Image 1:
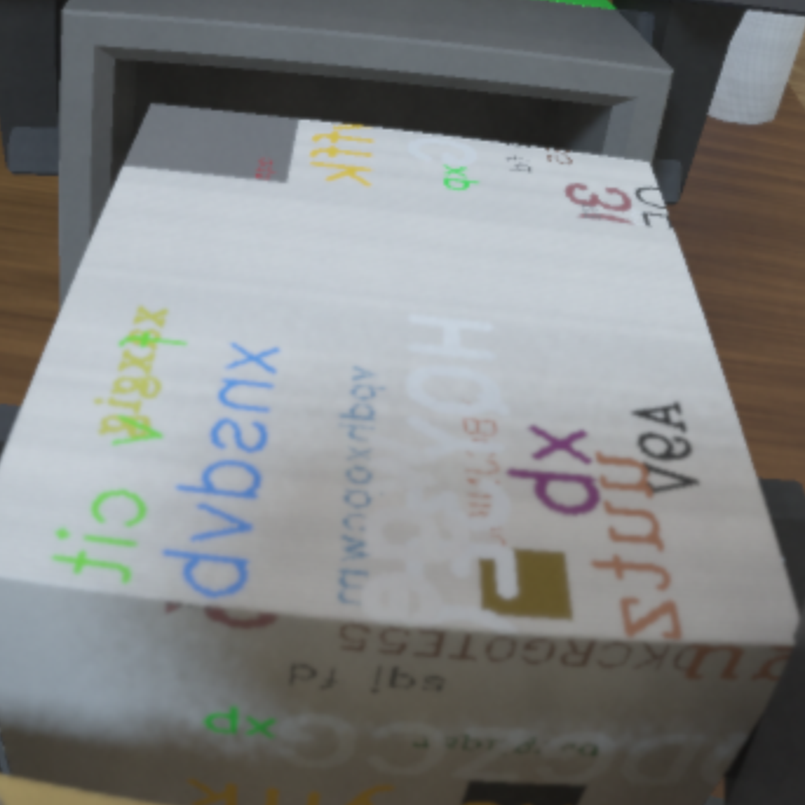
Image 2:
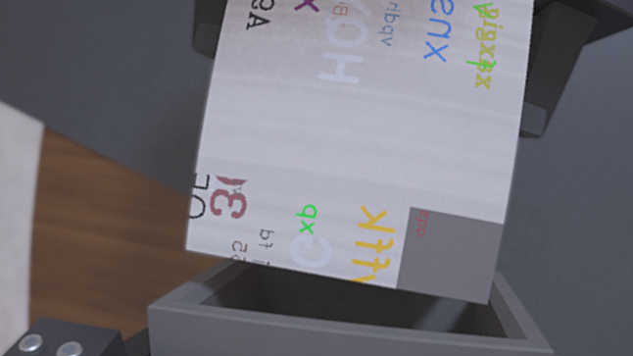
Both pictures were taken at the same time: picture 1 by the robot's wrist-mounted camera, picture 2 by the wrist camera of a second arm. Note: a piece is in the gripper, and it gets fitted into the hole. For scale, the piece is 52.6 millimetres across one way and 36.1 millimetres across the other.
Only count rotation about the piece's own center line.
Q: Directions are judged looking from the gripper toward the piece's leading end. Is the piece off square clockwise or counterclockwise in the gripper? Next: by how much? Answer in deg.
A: 5° clockwise
